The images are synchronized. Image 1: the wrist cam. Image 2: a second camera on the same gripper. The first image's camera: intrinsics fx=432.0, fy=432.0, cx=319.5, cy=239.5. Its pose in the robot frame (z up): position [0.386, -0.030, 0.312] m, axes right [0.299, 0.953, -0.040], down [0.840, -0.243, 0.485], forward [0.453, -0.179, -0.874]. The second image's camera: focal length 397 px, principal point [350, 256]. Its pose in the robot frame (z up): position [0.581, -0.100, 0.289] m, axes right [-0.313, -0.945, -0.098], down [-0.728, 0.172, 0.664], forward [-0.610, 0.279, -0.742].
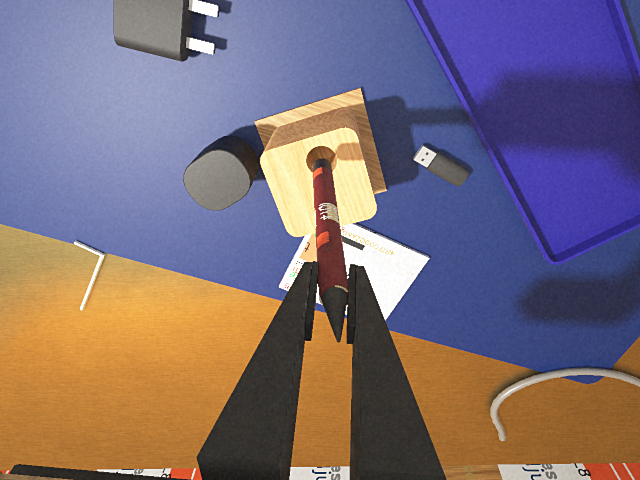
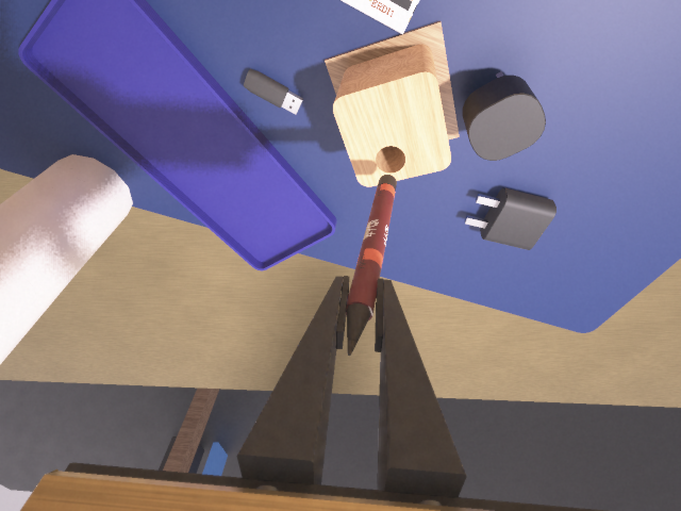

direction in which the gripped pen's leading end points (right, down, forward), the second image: [0.17, -0.60, 0.78]
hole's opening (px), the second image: [390, 159]
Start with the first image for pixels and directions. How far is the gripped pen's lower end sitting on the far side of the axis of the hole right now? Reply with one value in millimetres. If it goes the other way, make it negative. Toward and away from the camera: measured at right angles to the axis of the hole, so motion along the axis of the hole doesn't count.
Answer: -4
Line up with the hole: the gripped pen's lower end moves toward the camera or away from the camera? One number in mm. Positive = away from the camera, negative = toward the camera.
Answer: 4
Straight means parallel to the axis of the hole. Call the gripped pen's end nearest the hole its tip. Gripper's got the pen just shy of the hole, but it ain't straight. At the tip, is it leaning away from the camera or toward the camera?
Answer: Toward
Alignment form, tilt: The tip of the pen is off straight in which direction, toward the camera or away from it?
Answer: The tip is off straight by 4° toward the camera.
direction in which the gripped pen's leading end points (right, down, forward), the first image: [-0.04, -0.55, 0.83]
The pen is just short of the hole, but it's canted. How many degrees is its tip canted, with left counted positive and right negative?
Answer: +5°
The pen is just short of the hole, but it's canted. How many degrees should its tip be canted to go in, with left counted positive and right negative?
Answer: -5°
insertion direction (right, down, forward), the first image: [0.04, -0.49, 0.87]
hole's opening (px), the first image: [321, 160]
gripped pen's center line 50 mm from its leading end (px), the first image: [326, 211]
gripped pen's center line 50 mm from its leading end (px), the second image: [377, 227]
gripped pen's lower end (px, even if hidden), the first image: [321, 166]
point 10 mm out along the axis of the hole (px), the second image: [390, 167]
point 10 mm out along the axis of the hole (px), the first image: [320, 166]
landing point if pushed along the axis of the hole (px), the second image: [388, 165]
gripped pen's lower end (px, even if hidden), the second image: [387, 182]
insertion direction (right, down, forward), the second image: [0.10, -0.66, 0.74]
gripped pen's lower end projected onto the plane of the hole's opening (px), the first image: [323, 155]
